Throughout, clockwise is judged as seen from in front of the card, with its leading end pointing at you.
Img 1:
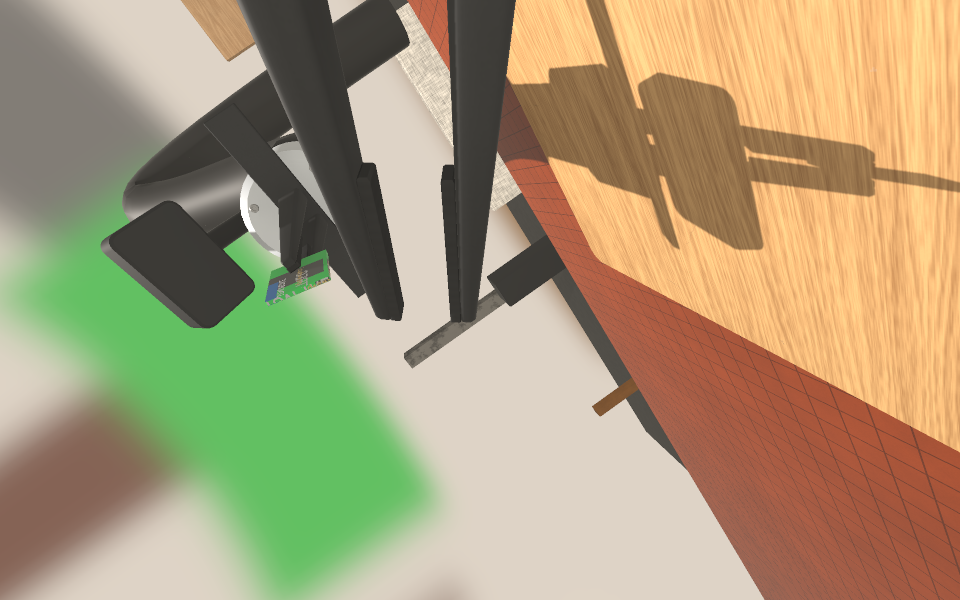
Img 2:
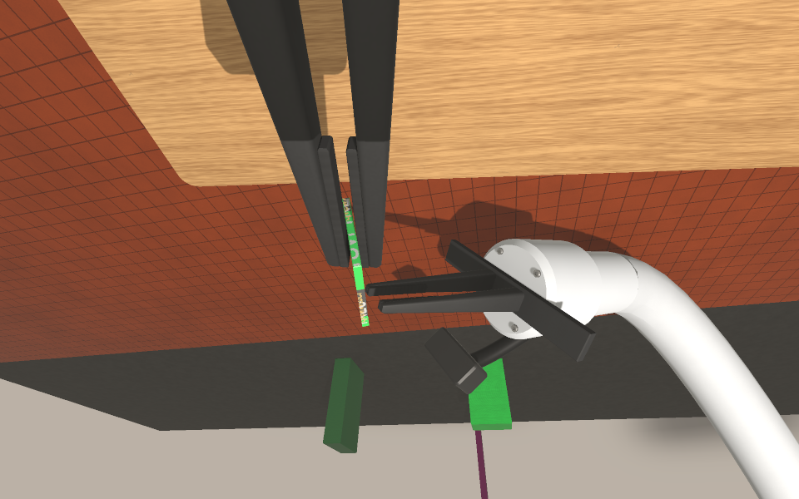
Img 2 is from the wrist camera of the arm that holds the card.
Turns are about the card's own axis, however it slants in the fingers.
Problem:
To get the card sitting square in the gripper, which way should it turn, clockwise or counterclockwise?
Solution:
Counterclockwise
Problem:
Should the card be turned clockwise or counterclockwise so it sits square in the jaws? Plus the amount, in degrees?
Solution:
Counterclockwise, 14 degrees
